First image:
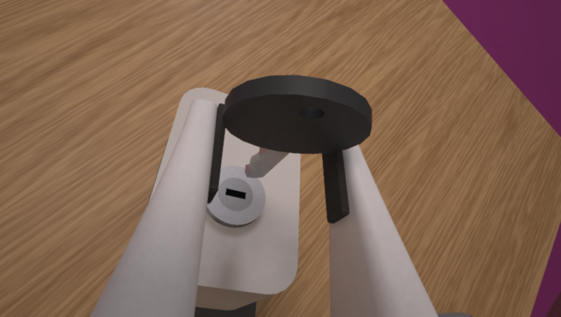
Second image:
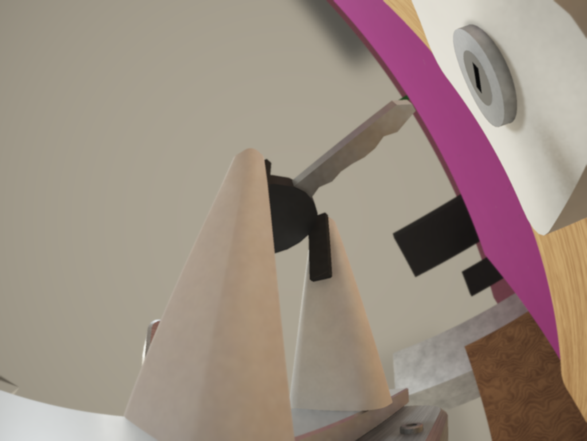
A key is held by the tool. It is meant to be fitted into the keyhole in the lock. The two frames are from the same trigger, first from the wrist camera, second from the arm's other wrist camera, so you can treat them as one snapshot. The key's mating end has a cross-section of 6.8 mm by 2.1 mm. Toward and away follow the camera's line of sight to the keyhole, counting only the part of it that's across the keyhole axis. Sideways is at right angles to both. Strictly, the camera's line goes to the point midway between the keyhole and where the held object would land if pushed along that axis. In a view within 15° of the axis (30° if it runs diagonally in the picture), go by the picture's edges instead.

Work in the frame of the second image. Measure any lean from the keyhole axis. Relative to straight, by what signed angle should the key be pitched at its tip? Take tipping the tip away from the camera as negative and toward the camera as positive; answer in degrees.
+8°
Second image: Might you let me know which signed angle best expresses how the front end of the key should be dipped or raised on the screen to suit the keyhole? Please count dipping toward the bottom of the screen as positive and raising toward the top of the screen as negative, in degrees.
+14°
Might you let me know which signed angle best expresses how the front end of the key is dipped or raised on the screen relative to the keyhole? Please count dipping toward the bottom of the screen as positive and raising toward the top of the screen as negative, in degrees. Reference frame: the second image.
-14°
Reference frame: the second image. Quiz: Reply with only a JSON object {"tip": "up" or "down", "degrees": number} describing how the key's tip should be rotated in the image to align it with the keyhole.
{"tip": "down", "degrees": 14}
